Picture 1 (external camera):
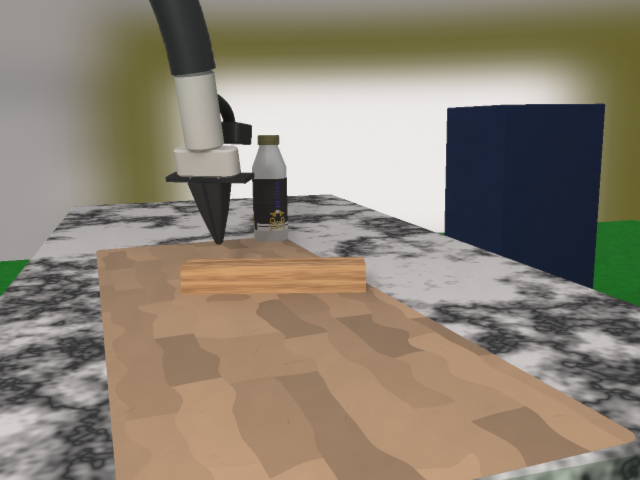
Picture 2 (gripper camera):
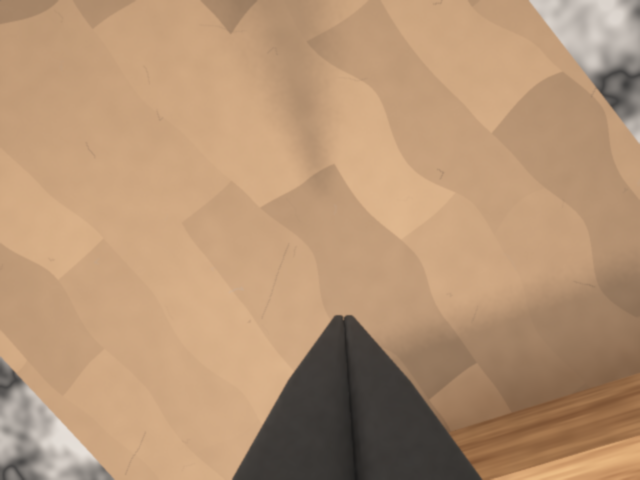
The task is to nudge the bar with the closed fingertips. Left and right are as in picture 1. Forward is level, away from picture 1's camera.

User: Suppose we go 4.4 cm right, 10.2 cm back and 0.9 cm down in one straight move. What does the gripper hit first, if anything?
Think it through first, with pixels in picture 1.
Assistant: Path of the gripper's tip: [219, 243] to [249, 272]
Height above the table: 2.9 cm to 2.0 cm
After 7.0 cm, a finger hits the bar at [237, 258].
Answer: The bar
